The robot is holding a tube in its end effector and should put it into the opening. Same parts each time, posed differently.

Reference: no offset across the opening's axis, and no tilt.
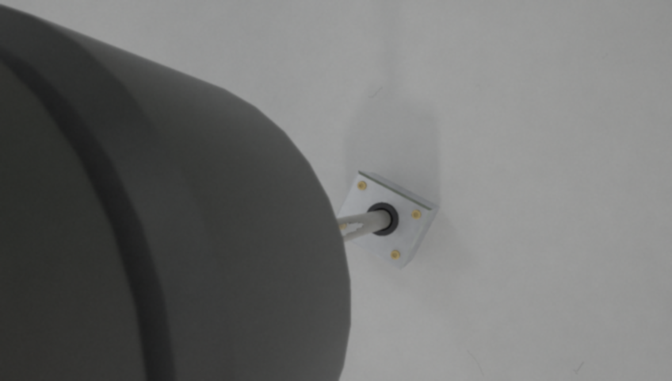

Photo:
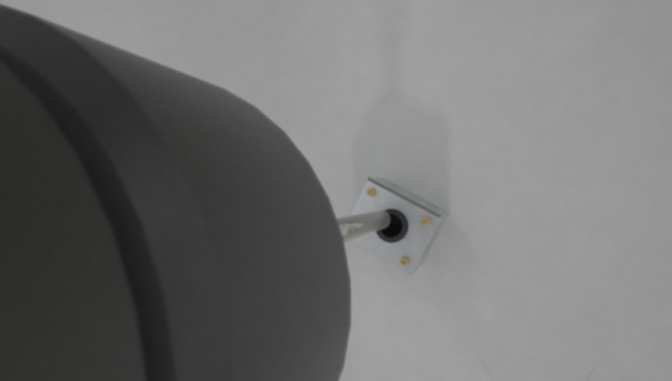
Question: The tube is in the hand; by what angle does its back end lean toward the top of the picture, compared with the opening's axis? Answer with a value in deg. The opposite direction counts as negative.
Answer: 0
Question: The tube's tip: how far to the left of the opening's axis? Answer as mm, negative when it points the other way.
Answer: 4.1
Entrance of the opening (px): (390, 225)

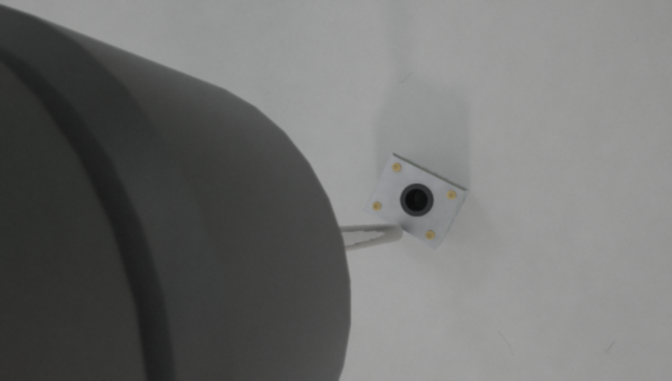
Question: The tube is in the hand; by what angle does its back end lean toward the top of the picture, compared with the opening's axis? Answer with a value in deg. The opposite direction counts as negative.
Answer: 3
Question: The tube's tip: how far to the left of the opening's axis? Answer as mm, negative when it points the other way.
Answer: 9.1
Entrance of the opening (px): (416, 200)

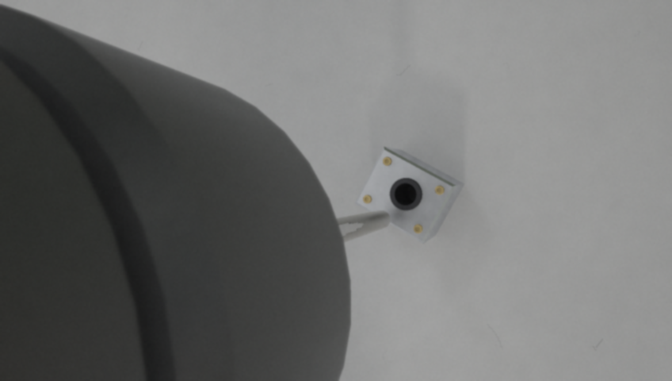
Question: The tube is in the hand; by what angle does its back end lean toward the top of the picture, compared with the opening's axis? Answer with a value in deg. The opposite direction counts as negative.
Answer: 2
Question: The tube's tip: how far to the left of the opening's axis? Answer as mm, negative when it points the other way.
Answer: 8.8
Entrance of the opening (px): (405, 194)

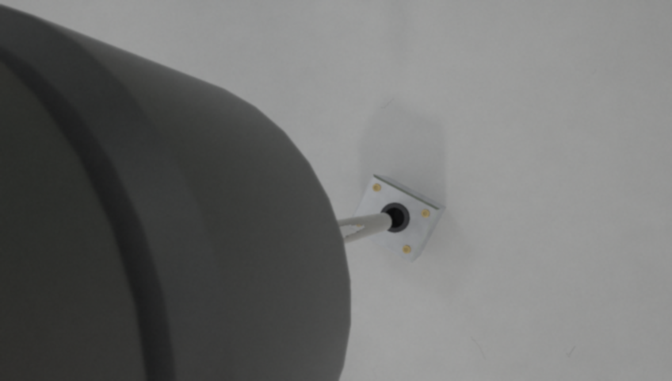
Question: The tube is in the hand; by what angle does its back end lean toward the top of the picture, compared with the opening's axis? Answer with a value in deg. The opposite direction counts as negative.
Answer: 0
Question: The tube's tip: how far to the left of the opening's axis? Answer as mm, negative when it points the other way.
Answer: 0.0
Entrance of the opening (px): (394, 217)

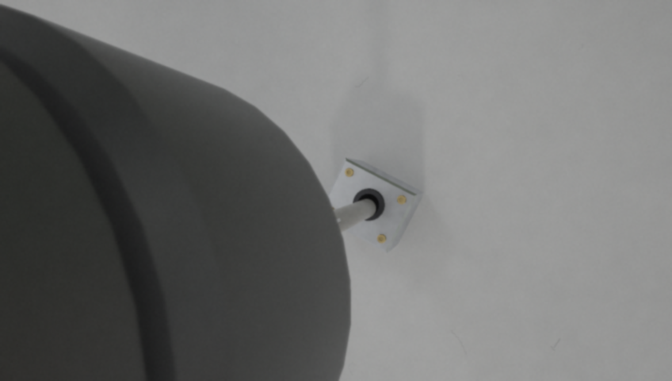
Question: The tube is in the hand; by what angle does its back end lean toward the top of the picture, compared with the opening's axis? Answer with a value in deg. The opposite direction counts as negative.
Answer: -1
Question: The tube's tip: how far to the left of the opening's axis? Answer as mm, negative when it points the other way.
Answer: -0.8
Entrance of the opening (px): (368, 204)

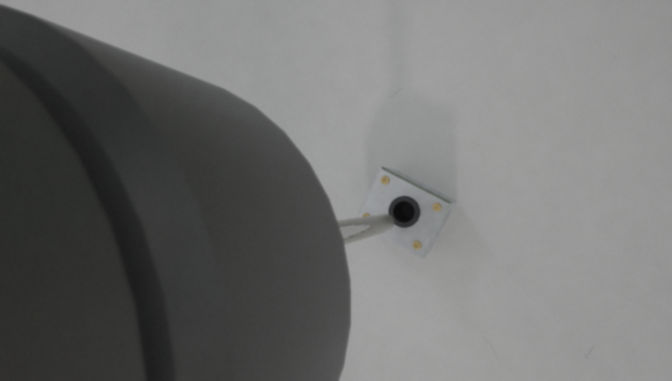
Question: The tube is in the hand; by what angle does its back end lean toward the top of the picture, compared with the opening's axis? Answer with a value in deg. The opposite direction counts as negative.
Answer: 1
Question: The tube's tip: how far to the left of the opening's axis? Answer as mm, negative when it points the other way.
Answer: 5.9
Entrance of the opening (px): (403, 211)

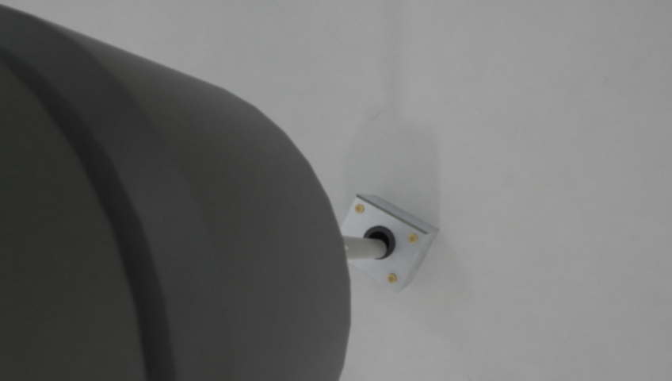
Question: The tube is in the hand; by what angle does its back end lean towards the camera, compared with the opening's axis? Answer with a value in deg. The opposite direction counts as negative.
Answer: 5
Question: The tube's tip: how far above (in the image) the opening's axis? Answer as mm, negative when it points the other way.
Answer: -2.7
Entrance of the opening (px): (378, 242)
